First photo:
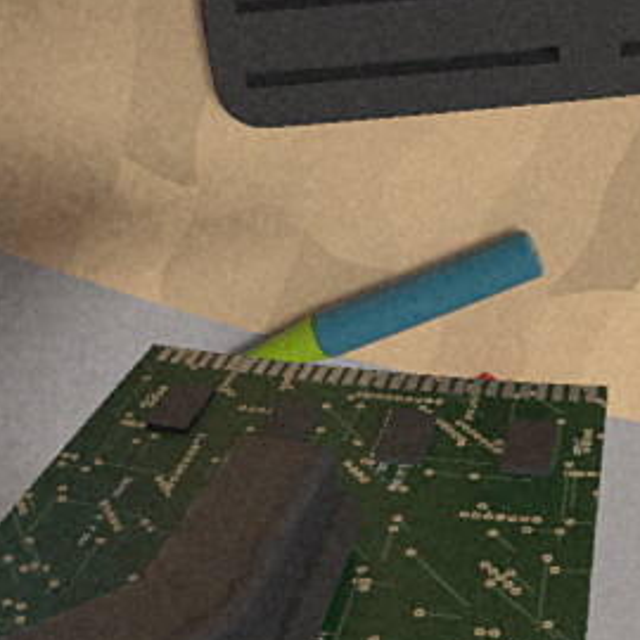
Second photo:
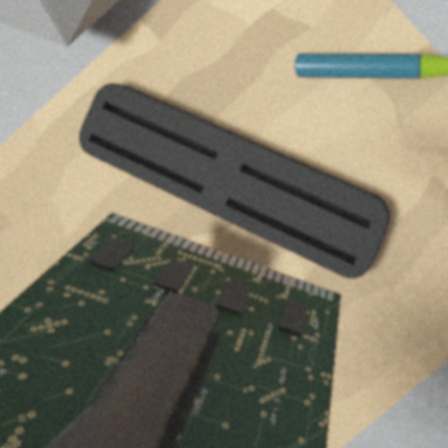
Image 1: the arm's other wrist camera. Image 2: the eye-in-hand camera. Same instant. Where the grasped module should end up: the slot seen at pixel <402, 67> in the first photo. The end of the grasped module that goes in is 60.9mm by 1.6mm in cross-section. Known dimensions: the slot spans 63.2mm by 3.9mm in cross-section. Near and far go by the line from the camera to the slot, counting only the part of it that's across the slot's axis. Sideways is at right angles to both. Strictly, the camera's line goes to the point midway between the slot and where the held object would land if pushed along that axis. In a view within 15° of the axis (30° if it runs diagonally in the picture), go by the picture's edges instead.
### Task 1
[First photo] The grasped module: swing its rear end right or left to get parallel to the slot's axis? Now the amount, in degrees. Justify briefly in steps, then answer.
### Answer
Leading end at [367, 374]
10 mm back along its center line: [346, 417]
If it were straight, that would be at [371, 432]
The difference has a component of 22.8 px left
At about 8.33 px/mm, that's 22.8 / 8.33 = 2.7 mm
Its rear end leans asin(2.7 / 10) = 16° that way, so its leading end points right
Final answer: right, 16 deg

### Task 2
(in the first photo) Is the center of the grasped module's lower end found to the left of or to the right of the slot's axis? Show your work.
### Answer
Leading end at [367, 374], slot at [402, 67]
Gap along the axis ≈ 85.0 mm
Pushed straight in, it lands at [362, 57]
Its miss has a component of 39.9 px left
Scale that way ≈ 5.03 px/mm
Offset = 39.9 / 5.03 = 7.9 mm
Final answer: left

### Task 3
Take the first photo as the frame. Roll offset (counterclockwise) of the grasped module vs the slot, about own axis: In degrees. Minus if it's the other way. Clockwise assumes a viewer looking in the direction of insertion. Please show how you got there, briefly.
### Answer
Across its leading end, its midline runs from [161, 349] to [600, 390]
Matched to the slot, that would run from [162, 354] to [600, 385]
So it's rolled about 1° clockwise
Final answer: -1

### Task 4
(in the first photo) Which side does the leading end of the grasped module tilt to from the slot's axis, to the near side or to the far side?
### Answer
far side

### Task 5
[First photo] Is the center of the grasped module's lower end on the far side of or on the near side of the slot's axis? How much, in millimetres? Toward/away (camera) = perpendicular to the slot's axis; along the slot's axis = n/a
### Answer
near side, 2.3 mm
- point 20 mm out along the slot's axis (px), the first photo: [405, 120]
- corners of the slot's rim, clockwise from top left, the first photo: [244, 71], [559, 45], [559, 62], [247, 89]
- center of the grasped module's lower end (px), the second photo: [228, 256]
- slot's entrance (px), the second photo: [303, 195]
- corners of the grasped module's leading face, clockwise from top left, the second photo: [116, 212], [338, 292], [335, 297], [114, 218]
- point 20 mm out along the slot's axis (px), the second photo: [288, 201]
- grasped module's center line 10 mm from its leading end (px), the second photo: [215, 280]
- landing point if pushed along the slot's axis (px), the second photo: [317, 208]
